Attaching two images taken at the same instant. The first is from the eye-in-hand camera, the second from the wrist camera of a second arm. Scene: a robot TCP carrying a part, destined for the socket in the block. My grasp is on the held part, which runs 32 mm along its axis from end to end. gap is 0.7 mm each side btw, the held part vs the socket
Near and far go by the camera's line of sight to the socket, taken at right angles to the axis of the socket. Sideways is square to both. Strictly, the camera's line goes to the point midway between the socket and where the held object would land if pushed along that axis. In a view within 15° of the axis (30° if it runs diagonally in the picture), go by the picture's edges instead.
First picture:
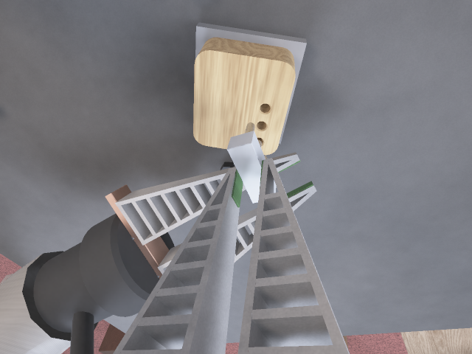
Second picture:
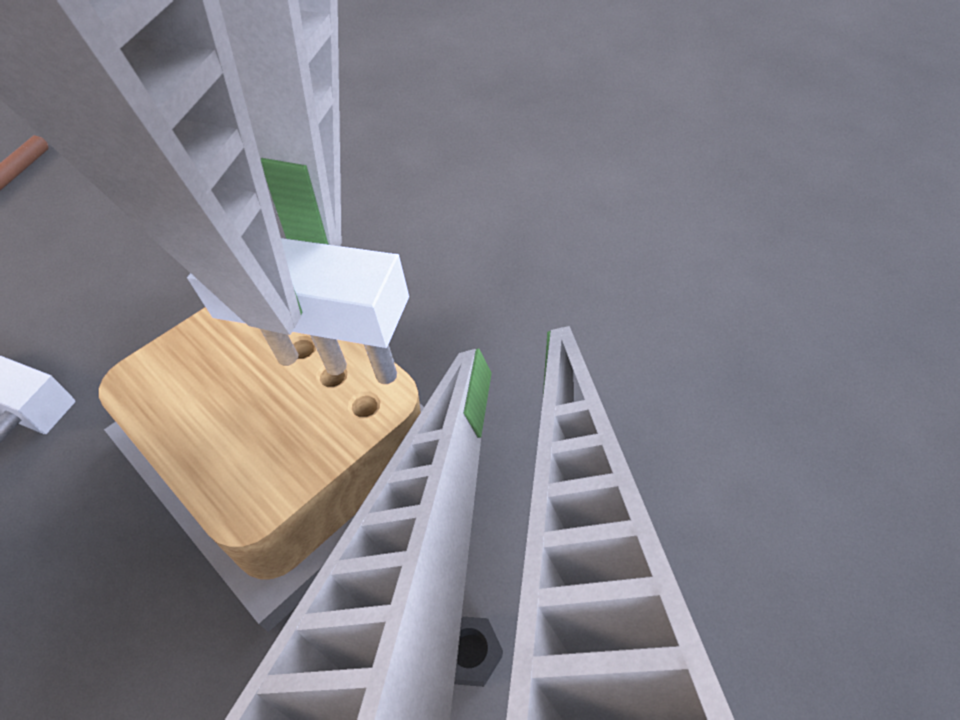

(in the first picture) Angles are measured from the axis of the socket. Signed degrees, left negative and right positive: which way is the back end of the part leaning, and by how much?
-1.8°

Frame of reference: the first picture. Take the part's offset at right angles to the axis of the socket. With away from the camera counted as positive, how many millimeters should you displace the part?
-5.7 mm

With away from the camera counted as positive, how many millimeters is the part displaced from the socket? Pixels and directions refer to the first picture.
5.7 mm
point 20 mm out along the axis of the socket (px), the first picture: (259, 145)
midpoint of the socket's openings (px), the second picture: (331, 375)
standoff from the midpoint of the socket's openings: 10.2 mm
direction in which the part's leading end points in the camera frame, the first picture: [0.15, -0.60, 0.79]
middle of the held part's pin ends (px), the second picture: (336, 366)
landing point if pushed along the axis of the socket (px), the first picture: (258, 133)

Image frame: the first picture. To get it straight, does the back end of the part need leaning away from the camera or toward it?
Away from the camera

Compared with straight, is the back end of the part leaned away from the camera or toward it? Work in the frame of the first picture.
Toward the camera
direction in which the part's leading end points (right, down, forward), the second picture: [0.08, 0.59, 0.80]
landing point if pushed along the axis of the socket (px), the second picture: (344, 391)
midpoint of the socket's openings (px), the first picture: (261, 126)
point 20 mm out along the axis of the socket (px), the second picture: (313, 322)

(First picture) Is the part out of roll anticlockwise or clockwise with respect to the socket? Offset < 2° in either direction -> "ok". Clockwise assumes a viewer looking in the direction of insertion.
anticlockwise

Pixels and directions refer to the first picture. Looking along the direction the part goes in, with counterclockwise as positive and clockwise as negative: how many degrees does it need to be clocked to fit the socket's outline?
-28.9°
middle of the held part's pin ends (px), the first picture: (257, 143)
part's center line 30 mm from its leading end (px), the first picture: (252, 173)

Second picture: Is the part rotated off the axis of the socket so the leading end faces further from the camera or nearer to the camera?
nearer

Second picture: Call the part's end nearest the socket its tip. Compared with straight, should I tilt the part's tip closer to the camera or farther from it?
Farther from the camera.

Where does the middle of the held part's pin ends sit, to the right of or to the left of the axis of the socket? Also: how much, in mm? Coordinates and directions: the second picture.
right, 1.6 mm
